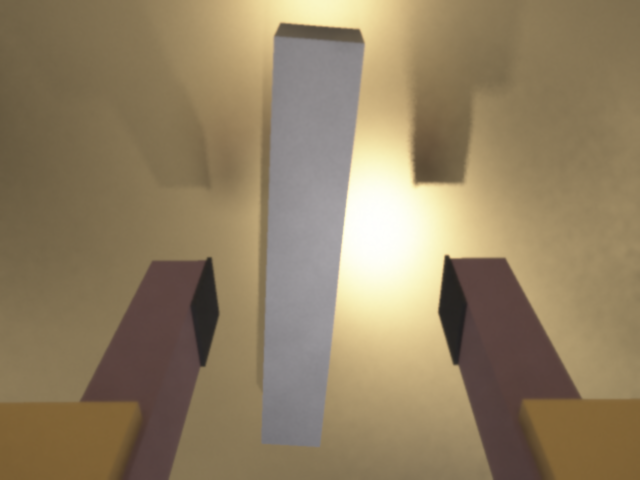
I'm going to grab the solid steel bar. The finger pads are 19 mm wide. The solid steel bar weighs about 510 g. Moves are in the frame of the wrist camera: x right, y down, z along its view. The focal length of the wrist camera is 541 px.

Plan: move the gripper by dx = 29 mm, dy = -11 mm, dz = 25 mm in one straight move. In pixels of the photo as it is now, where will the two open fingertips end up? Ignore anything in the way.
(322, 242) and (513, 240)

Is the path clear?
No

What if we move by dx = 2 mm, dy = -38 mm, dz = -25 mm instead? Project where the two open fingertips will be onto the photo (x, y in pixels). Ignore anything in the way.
(202, 125) and (474, 121)

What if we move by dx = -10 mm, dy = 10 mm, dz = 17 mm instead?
(192, 315) and (393, 314)

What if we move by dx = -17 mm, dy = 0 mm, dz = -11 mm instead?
(140, 289) and (383, 287)

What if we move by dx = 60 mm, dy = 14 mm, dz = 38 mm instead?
(416, 318) and (595, 316)

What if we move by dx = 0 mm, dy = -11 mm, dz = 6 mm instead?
(220, 244) and (436, 242)

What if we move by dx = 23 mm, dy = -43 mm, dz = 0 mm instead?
(302, 124) and (527, 121)
